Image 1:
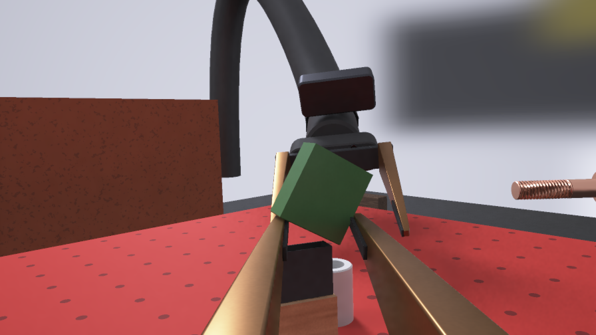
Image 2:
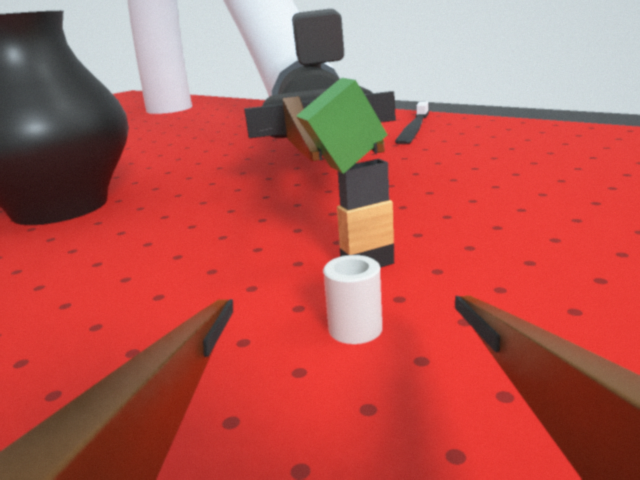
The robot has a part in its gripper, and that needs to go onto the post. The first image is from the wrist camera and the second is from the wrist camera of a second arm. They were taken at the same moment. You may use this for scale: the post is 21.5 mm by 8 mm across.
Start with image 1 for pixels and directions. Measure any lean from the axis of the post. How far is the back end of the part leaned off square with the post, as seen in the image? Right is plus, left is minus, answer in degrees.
28°
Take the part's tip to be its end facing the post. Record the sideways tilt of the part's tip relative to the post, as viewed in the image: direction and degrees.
Left, 28°
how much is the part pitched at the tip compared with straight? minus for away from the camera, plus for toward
+11°
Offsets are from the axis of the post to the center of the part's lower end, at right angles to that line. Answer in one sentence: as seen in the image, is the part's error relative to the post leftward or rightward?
Its error is rightward.
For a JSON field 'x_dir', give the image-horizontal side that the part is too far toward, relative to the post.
right
